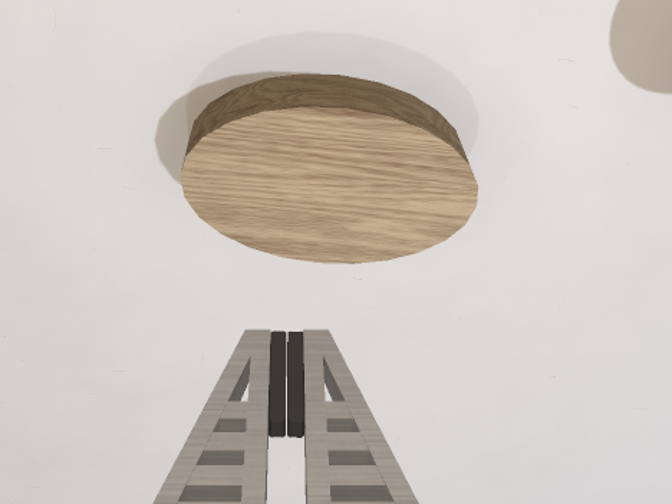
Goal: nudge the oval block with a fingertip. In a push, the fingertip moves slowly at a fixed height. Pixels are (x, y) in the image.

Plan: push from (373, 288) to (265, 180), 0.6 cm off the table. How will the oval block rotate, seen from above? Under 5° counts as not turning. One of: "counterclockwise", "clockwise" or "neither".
clockwise
